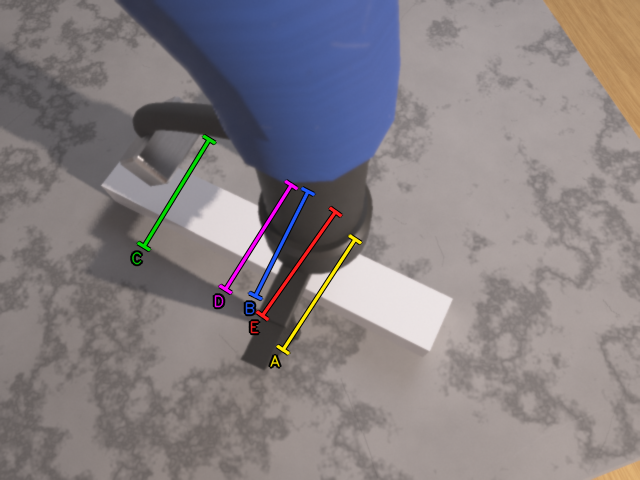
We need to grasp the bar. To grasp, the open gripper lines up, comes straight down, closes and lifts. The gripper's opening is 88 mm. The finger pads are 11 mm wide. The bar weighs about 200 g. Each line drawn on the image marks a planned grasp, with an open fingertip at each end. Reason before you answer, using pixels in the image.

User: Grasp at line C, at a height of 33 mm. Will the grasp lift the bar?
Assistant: Open fingertips: (143, 246) and (209, 139)
Way in: clear.
Between the pads: nothing. They close 8 mm short of it.
Answer: No.
